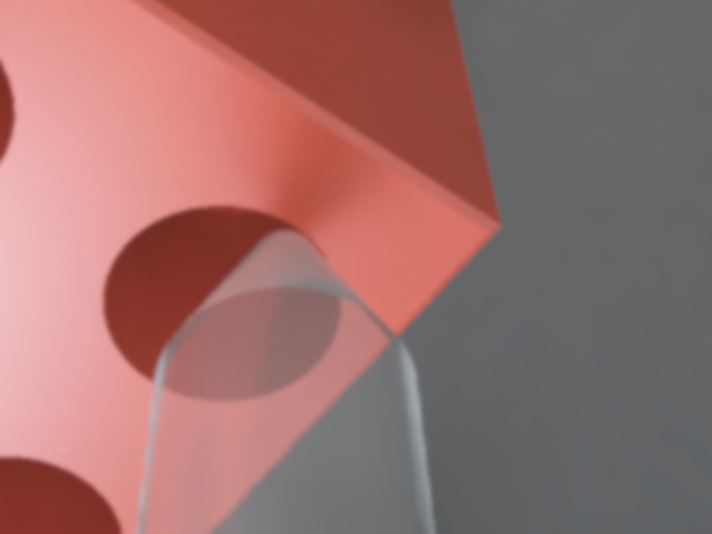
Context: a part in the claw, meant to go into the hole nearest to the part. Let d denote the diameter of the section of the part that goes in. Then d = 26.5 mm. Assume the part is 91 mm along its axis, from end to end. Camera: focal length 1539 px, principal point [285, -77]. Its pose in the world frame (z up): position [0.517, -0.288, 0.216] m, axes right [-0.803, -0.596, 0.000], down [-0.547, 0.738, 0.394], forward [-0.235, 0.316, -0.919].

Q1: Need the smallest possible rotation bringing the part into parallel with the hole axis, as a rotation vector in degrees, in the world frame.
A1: [0, 0, 0]
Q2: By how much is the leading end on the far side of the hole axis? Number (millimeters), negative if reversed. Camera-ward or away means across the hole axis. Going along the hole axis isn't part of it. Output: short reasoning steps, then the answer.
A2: Leading end at [285, 254], hole at [221, 306]
Gap along the axis ≈ 3.5 mm
Pushed straight in, it lands at [285, 237]
Its miss has a component of 71.2 px to the near side
Scale that way ≈ 7.05 px/mm
Offset = 71.2 / 7.05 = 10.1 mm
So: -10.1
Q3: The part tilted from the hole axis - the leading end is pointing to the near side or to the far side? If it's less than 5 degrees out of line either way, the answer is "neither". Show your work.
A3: If it were straight, the part would be seen about 35° from end-on
It's seen about 35° from end-on
Its back end leans 35 - 35 = 0°
So: neither
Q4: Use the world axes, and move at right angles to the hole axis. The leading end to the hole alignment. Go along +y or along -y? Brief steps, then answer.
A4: Move right ≈ -7.2 mm, along [-0.82, -0.57, 0.00]
Move to the far side ≈ 10.1 mm, along [-0.57, 0.82, 0.00]
y: -7.2 × -0.57 + 10.1 × 0.82 = 12.4 mm
So: +y
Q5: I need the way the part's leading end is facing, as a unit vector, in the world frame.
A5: [0.00, 0.00, -1.00]
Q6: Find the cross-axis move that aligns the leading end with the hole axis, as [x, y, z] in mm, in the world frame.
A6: [0.2, 12.4, 0.0]
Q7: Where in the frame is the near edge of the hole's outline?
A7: [224, 205]
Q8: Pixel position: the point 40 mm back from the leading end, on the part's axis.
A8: [285, 516]
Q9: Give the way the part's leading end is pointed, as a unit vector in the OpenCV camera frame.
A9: [0.00, -0.39, 0.92]
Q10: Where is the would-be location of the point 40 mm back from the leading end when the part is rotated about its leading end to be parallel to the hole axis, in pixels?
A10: [285, 516]
